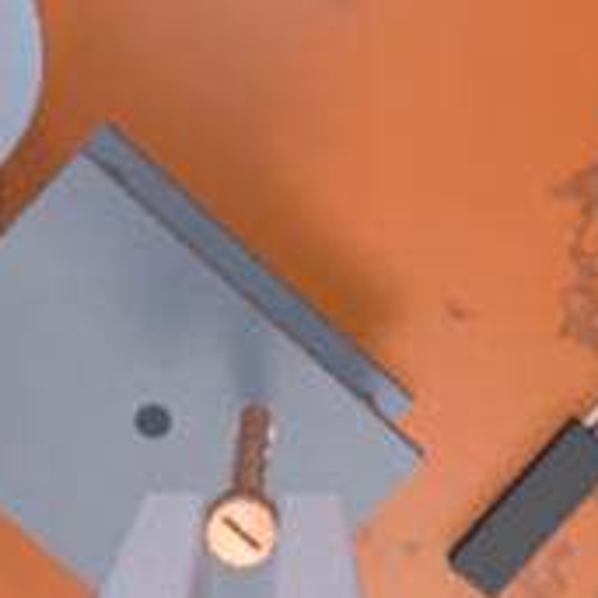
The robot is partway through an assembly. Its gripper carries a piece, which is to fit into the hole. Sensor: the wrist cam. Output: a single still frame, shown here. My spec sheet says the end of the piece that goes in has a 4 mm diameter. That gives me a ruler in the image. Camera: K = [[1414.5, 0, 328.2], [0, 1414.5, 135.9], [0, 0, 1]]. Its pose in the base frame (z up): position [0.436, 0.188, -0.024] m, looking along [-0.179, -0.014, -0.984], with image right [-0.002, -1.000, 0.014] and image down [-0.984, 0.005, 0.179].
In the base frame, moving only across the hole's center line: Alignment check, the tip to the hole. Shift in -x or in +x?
-x

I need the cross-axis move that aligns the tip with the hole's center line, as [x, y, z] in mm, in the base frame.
[-0.9, 12.7, 0.0]

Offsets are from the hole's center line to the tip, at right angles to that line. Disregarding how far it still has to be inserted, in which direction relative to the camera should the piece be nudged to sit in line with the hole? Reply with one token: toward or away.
away

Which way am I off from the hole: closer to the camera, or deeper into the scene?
Closer to the camera.

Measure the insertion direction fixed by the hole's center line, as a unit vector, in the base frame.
[0.00, 0.00, -1.00]

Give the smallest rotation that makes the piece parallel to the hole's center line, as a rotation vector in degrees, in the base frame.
[1, 0, 0]

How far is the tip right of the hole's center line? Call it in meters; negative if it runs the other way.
0.012

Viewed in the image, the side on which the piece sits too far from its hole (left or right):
Right

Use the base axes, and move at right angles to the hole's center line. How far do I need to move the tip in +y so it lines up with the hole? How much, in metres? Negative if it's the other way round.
0.013

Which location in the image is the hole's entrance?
(153, 421)

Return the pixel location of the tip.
(255, 418)

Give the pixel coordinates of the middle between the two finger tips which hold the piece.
(244, 545)

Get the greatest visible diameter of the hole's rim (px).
37 px

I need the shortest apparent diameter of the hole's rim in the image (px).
35 px

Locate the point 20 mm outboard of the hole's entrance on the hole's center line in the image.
(133, 490)

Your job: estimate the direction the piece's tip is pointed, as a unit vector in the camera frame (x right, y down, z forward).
[-0.01, -0.19, 0.98]

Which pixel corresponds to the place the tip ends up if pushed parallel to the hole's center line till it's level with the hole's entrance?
(256, 413)
